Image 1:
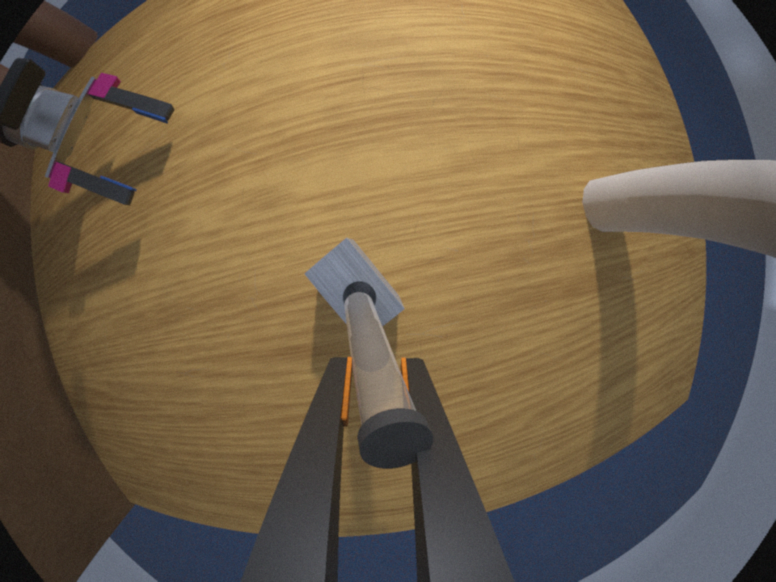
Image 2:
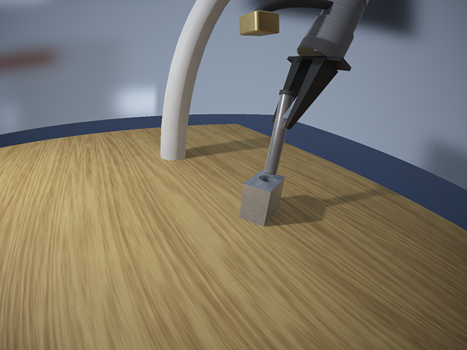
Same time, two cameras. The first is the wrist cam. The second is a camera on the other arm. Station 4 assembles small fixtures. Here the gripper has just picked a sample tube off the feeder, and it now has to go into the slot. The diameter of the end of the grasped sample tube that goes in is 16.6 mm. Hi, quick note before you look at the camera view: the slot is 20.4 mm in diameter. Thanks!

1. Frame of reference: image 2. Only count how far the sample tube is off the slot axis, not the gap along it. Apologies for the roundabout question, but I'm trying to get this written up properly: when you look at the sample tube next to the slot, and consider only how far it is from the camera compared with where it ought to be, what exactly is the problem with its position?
It's too far from the camera
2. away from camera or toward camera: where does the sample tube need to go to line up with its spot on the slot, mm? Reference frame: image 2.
toward camera, 1.6 mm
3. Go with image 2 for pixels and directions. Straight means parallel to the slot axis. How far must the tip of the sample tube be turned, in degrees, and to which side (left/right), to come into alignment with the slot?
3.0 degrees, right
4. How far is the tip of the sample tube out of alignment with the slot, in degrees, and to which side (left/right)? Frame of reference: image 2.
3.0 degrees, left
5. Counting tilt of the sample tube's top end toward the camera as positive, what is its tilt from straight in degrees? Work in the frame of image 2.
-12.9°
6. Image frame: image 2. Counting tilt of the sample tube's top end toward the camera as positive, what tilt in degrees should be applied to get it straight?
12.9°
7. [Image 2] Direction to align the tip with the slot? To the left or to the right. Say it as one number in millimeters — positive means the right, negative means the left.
-2.5
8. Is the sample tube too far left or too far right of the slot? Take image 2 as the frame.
right
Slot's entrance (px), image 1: (359,298)
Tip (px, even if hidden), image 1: (358,305)
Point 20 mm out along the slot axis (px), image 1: (357,304)
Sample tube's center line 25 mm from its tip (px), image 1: (363,323)
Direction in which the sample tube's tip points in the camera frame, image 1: [-0.19, -0.32, 0.93]
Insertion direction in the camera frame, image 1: [-0.04, -0.15, 0.99]
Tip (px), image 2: (270,173)
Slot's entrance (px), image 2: (267,178)
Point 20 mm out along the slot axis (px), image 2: (269,163)
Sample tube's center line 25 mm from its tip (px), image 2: (274,153)
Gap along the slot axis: 6.7 mm
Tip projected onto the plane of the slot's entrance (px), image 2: (269,178)
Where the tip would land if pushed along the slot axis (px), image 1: (359,302)
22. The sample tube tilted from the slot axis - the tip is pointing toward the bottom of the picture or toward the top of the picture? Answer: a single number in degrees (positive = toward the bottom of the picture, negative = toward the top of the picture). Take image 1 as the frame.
-9.7
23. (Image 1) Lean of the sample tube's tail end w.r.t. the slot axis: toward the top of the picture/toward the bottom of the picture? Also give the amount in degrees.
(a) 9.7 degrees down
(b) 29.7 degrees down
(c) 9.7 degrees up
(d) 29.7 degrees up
a
